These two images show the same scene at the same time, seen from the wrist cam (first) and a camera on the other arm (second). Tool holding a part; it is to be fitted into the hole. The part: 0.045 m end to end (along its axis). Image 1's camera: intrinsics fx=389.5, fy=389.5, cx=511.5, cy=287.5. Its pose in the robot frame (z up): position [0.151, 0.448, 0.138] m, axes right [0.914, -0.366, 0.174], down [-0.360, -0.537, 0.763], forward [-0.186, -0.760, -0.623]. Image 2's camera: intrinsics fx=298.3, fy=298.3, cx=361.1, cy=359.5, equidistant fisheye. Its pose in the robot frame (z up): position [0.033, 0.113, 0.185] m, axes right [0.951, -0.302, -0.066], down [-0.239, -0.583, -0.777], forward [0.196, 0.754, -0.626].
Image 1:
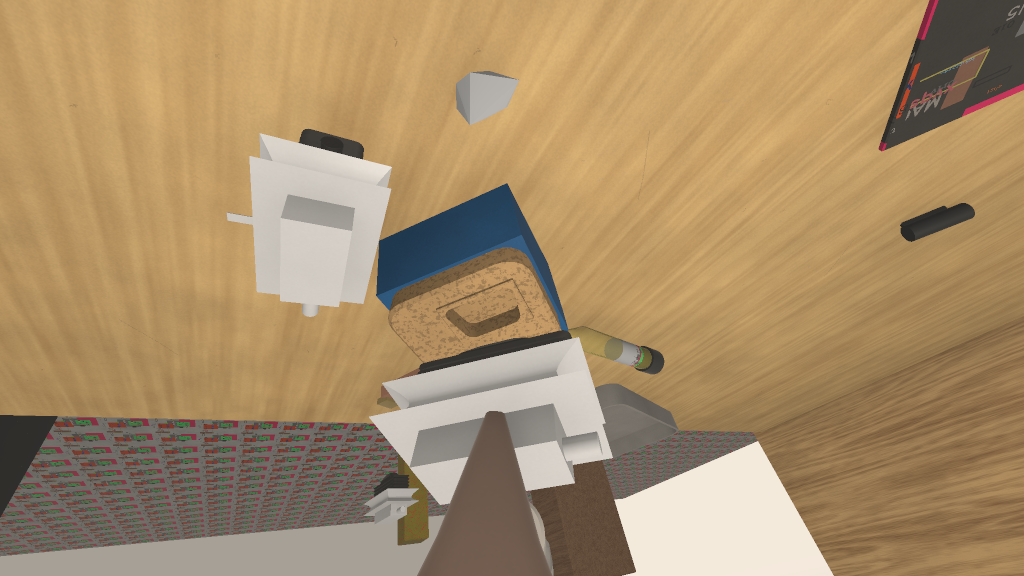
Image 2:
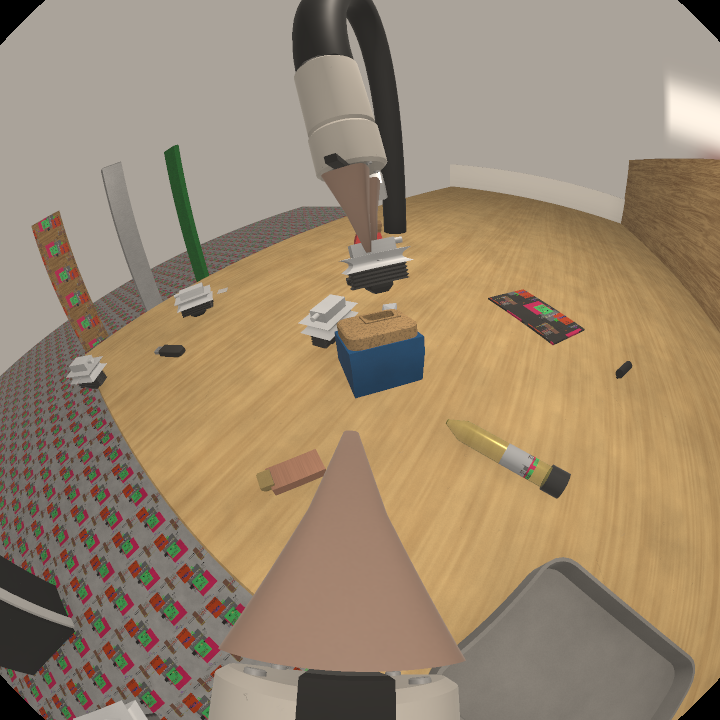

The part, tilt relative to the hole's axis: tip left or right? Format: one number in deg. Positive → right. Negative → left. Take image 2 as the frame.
5.4

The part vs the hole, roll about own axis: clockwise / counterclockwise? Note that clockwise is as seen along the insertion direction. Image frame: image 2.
Clockwise

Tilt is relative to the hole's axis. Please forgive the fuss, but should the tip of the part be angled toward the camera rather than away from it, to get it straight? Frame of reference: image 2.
No
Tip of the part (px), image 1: (500, 350)
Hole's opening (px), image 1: (486, 315)
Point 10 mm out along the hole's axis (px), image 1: (487, 333)
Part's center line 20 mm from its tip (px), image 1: (498, 395)
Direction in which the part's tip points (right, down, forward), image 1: [0.02, -0.55, 0.83]
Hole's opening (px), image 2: (379, 315)
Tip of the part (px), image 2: (381, 292)
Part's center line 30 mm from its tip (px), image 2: (374, 258)
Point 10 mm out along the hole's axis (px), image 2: (377, 304)
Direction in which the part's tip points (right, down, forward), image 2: [0.22, 0.91, 0.34]
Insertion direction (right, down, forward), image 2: [0.13, 0.89, 0.44]
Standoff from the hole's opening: 20.9 mm
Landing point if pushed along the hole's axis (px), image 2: (384, 314)
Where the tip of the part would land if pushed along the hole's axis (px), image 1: (497, 310)

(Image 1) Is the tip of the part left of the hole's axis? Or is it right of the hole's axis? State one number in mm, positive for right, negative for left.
4.5

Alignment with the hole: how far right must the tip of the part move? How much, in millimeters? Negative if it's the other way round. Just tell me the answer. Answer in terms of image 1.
-4.5
